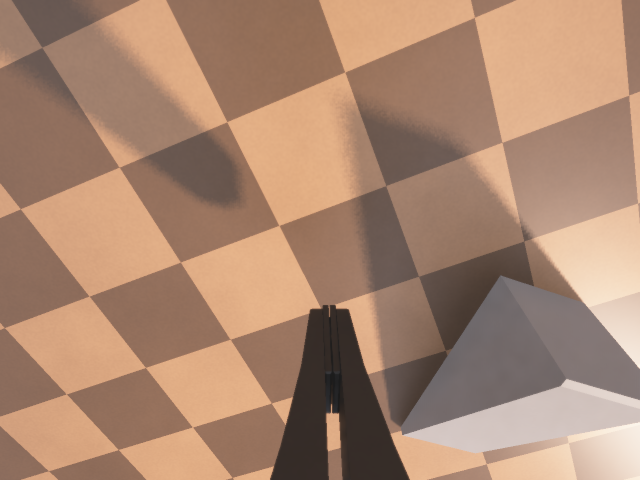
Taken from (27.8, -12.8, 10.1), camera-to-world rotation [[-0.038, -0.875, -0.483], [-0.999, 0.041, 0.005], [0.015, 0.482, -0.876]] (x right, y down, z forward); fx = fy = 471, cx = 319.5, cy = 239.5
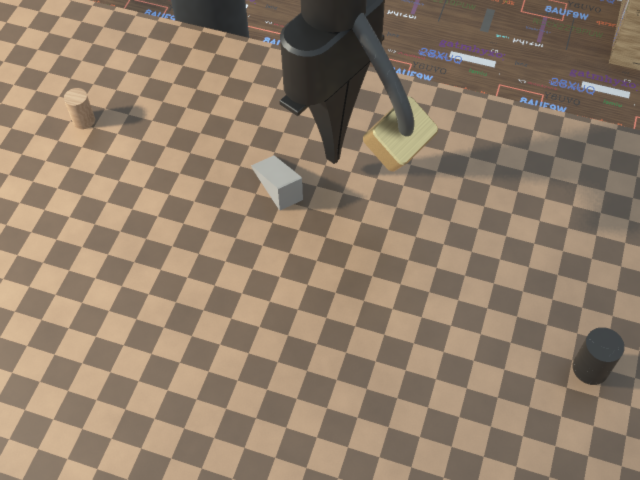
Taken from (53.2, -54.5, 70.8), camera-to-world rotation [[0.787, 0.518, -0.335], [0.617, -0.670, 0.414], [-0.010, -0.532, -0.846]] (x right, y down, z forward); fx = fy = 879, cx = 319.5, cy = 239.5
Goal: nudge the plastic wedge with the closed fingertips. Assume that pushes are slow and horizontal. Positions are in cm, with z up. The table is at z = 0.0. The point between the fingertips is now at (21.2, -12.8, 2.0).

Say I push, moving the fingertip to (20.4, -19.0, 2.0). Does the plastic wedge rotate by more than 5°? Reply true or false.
true

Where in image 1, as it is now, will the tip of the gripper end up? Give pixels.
(601, 340)

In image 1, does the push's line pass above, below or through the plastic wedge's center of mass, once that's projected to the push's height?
Above it

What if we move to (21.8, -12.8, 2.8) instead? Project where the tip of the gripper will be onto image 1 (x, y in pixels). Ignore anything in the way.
(329, 324)
